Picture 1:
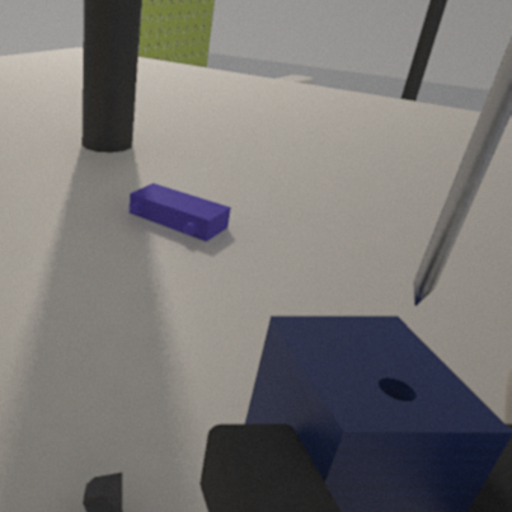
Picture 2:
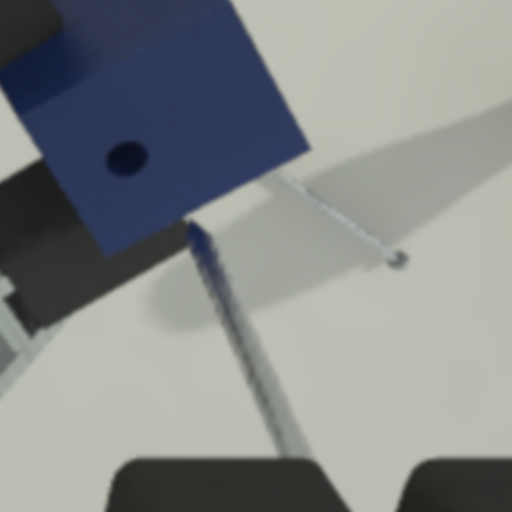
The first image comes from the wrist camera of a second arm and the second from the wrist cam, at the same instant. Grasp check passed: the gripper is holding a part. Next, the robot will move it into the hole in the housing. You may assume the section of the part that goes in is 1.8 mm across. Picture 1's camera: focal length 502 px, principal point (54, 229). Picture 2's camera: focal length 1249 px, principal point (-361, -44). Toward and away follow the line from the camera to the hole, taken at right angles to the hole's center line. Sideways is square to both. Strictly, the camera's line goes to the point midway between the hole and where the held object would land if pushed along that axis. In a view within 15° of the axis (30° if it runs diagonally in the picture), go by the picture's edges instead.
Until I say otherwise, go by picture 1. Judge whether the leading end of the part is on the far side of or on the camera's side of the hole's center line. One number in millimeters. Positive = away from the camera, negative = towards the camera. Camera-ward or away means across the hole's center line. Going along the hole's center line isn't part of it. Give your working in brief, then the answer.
Picture 1: tip at (415, 305), hole at (397, 389)
Picture 2: tip at (190, 219), hole at (126, 159)
Let g be the gap along the axis, d the offset away from picture 1's camera, and s the offset to the right in picture 1
s ≈ -1.2 mm
In picture 1 it looks 8.4 mm out along the axis: 0.81 g + 0.59 d + 0.01 s = 8.4
In picture 2 it looks 1.2 mm across the axis (right is positive): 0.71 d - 0.7 s = 1.2
Solving: g = 10.0 mm, d = 0.5 mm
Answer: 0.5
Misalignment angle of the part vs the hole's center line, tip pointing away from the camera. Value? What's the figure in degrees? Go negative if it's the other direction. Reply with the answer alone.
10
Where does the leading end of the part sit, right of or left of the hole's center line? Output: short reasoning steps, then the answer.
Tip at (415, 305), hole at (397, 389)
Gap along the axis ≈ 10.0 mm
Pushed straight in, it lands at (385, 381)
Its miss has a component of 14.0 px left
Scale that way ≈ 11.57 px/mm
Offset = 14.0 / 11.57 = 1.2 mm
Answer: Left
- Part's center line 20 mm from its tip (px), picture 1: (495, 114)
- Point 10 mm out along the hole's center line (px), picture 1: (429, 312)
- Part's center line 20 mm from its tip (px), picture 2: (276, 411)
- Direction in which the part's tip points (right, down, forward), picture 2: [0.15, -0.37, 0.92]
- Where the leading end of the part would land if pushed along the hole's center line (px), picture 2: (137, 147)
